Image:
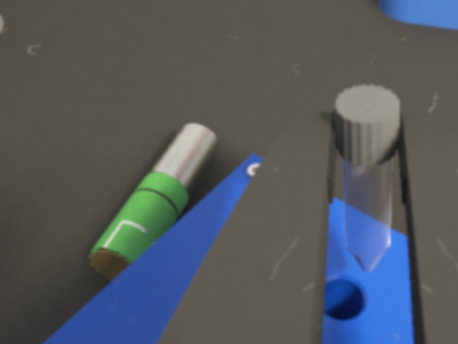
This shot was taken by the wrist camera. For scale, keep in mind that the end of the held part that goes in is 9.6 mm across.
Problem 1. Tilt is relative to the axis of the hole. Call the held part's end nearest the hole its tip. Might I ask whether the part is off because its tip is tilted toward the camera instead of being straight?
Yes
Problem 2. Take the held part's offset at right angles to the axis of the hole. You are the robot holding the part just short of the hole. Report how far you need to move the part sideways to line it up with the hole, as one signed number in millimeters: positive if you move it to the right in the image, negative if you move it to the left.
-5 mm
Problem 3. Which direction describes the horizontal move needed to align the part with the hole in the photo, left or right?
Left
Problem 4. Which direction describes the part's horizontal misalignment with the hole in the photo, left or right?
Right
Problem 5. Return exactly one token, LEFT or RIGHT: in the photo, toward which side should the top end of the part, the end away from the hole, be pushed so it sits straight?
RIGHT
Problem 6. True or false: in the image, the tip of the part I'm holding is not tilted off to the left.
True
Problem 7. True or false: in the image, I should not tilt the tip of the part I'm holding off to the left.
False
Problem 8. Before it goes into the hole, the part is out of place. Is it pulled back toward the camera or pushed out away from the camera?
Pushed out
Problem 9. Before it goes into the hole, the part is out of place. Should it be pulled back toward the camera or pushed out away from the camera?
Pulled back
